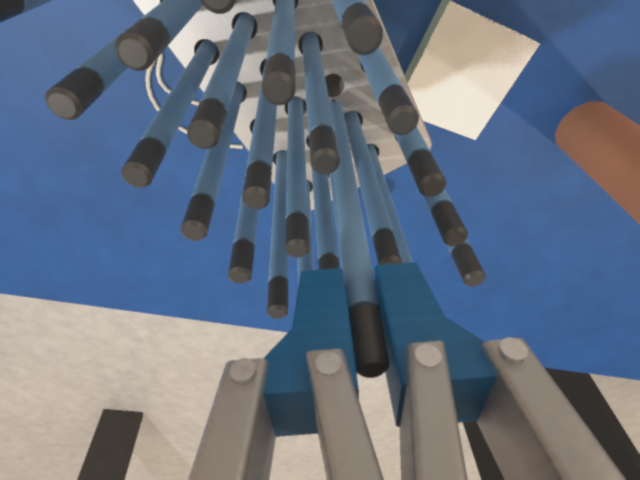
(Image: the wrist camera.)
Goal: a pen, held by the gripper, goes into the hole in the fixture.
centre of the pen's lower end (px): [333, 99]

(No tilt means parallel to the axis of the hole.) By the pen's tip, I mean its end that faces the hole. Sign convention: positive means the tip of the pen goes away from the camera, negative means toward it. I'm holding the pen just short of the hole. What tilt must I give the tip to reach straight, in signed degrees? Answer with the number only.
-2

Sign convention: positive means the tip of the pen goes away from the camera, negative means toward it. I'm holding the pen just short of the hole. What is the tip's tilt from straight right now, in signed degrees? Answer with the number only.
2
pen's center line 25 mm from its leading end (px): [336, 120]

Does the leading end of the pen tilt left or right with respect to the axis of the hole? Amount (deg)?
1 degree right

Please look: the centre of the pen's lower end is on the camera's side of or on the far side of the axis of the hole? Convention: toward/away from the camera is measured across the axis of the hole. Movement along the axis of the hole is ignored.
far side

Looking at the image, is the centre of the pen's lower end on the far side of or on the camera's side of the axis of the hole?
far side
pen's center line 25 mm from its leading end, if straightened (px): [337, 121]
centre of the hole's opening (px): [332, 85]
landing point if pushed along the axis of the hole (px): [333, 98]
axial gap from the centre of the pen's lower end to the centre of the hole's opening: 1.3 mm
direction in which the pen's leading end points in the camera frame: [-0.02, -0.63, 0.78]
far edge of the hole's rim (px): [335, 96]
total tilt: 2 degrees
